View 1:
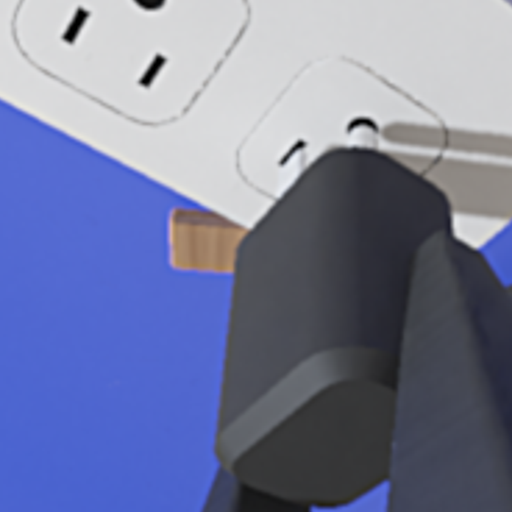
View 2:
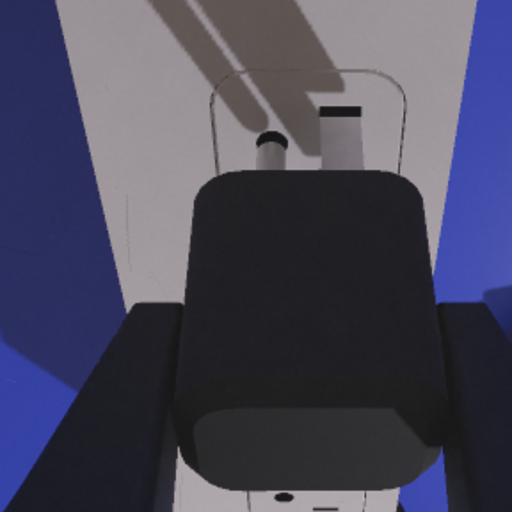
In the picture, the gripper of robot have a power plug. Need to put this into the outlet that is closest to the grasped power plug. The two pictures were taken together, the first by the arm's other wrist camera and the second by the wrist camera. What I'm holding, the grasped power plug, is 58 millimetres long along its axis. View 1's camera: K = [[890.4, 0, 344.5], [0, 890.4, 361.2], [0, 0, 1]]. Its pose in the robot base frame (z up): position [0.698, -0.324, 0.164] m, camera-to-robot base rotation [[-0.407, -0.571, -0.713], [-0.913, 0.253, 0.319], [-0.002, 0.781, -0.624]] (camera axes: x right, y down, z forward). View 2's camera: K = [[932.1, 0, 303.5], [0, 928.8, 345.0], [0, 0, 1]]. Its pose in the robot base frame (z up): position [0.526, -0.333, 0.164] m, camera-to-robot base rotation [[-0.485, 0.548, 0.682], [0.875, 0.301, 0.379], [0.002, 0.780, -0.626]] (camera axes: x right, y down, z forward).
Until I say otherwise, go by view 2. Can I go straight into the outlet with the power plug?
Yes. It's lined up and straight, so slide it straight in.
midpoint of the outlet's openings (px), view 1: [340, 152]
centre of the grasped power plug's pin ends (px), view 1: [341, 159]
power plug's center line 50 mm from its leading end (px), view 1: [339, 402]
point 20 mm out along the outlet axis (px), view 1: [340, 234]
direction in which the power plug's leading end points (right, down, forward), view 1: [0.00, -0.78, 0.62]
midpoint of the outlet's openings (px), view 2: [307, 143]
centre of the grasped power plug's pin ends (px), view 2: [307, 151]
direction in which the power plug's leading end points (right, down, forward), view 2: [-0.01, -0.78, 0.63]
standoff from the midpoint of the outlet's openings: 2.0 mm
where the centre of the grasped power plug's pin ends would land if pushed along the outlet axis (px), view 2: [307, 143]
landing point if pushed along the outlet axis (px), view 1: [341, 152]
